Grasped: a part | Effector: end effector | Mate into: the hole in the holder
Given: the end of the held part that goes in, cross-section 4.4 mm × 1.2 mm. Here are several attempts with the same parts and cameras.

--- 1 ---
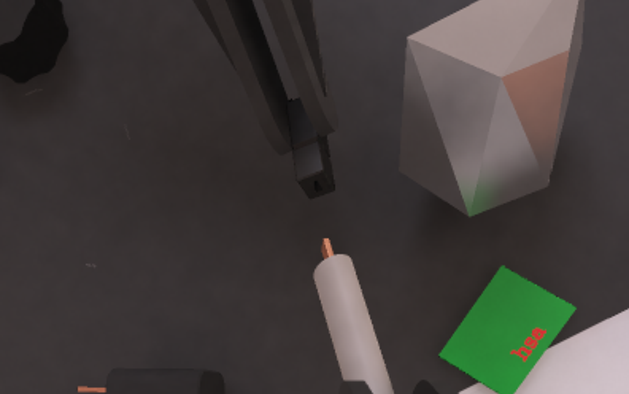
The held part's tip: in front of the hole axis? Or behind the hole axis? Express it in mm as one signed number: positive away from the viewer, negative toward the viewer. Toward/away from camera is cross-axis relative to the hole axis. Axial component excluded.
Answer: -4.0

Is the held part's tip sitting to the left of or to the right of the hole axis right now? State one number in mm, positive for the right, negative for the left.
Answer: -0.1
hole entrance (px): x=316, y=186
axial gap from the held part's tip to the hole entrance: 18.0 mm

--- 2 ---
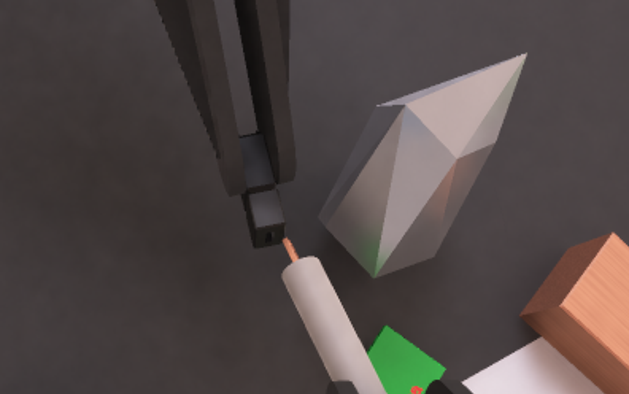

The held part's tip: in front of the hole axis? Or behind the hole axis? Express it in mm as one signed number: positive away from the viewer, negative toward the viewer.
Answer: +0.8

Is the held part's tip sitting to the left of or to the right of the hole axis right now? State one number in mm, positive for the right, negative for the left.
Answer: +3.4
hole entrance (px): x=269, y=237
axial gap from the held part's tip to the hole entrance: 1.7 mm

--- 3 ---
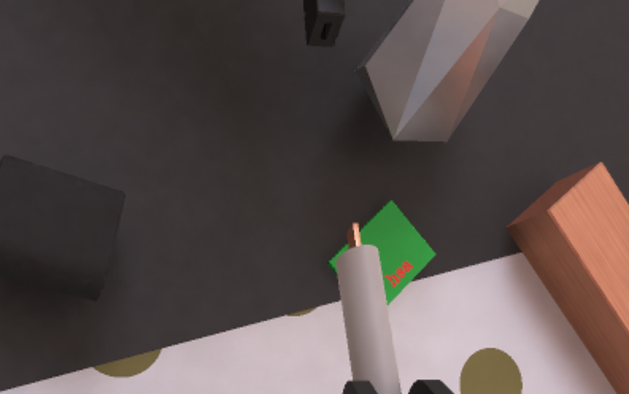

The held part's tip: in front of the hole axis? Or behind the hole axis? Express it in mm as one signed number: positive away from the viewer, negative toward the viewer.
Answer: +2.2

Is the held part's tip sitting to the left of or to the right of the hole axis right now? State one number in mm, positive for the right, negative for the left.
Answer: +2.0

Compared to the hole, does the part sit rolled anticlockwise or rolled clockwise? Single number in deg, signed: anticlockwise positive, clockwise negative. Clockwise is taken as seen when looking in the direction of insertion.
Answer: 0
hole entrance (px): x=325, y=31
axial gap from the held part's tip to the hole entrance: 52.1 mm

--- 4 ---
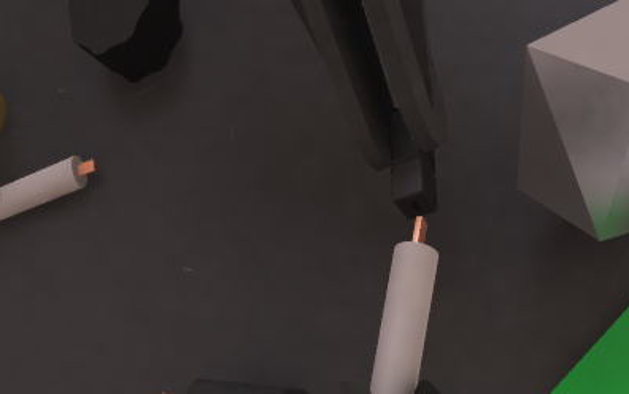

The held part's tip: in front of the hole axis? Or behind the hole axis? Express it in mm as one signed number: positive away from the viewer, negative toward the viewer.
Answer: -3.8

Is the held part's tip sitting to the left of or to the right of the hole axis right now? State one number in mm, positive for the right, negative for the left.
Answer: +1.3
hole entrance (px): x=415, y=206
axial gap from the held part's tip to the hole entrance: 5.7 mm

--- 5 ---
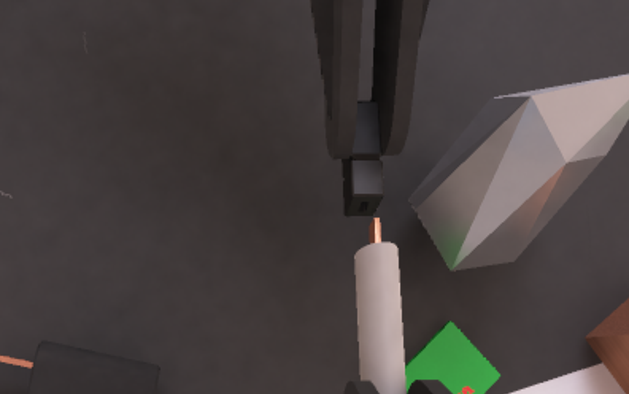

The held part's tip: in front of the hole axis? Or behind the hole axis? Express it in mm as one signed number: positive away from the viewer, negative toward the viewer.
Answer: -1.0

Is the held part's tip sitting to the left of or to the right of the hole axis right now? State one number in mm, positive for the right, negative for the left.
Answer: +2.1
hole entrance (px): x=363, y=206
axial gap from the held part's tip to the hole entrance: 4.5 mm

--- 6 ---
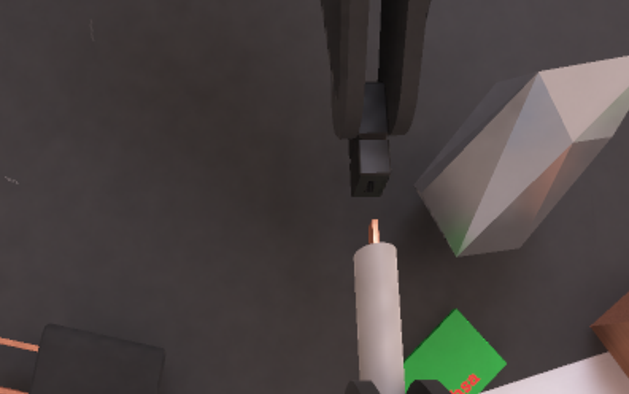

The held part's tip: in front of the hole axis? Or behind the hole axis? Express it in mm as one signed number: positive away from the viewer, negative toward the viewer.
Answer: 0.0

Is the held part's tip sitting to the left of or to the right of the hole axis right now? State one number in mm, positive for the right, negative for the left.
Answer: 0.0
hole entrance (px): x=370, y=186
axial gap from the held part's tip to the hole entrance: 9.0 mm

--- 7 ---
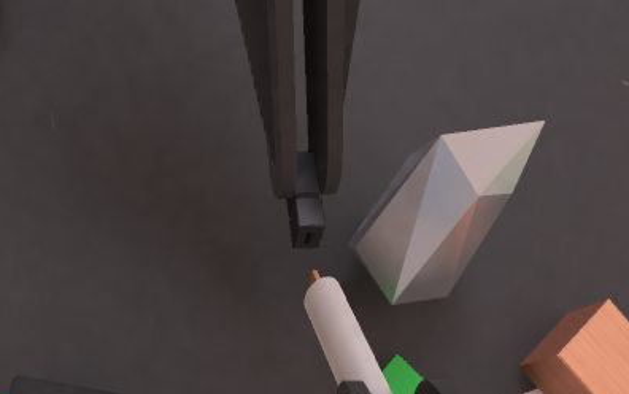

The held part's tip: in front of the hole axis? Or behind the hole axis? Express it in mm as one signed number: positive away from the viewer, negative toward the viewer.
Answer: +1.8

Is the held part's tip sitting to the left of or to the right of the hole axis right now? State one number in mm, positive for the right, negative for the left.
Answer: -0.3
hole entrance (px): x=308, y=238
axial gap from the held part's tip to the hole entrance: 10.1 mm
